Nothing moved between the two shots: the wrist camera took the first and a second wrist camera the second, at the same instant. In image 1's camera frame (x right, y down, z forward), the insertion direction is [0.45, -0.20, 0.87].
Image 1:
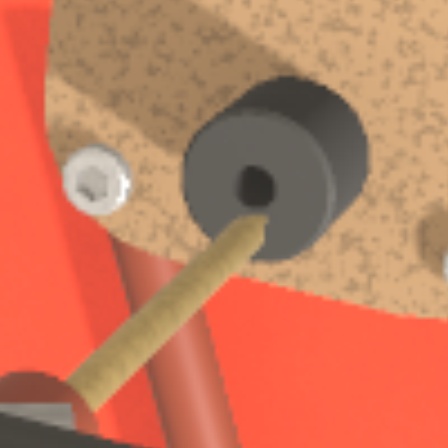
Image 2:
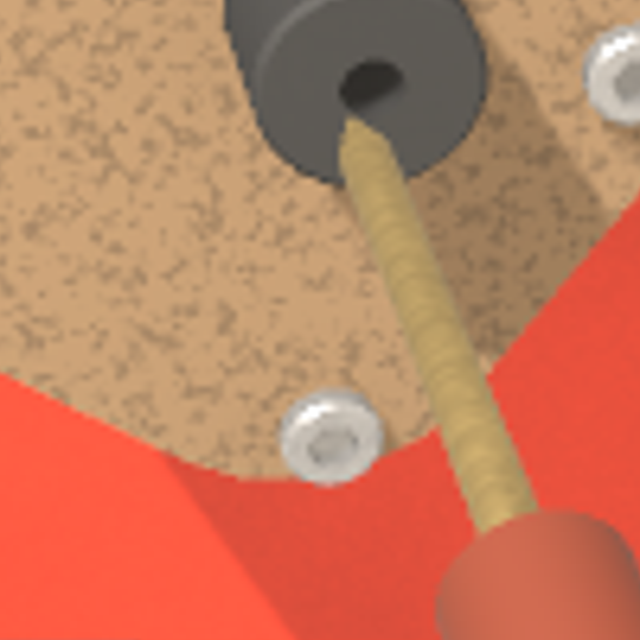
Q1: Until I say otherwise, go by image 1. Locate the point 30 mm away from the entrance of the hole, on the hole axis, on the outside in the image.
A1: (93,335)

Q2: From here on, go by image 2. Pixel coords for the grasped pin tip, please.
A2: (351,120)

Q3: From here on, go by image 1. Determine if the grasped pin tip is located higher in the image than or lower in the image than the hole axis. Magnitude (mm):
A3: 0.0 mm

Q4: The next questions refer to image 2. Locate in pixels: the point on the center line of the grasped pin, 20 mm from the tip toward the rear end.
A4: (437,339)

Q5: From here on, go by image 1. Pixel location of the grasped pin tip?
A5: (263,217)

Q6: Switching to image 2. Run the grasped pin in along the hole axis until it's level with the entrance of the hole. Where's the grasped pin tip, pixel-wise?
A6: (330,66)

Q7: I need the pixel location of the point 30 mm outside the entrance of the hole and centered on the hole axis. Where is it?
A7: (510,417)

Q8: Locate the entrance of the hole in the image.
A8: (373,89)

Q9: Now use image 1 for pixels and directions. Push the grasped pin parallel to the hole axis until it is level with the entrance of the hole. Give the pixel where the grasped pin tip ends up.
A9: (288,193)

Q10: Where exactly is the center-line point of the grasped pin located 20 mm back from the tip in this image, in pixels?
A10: (159,318)

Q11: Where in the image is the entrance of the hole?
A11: (254,187)

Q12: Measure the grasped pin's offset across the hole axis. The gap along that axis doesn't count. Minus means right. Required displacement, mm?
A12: 2.5 mm

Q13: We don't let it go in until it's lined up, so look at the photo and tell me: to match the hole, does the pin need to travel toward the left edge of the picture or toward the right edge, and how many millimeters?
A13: Toward the left edge, 2.5 mm
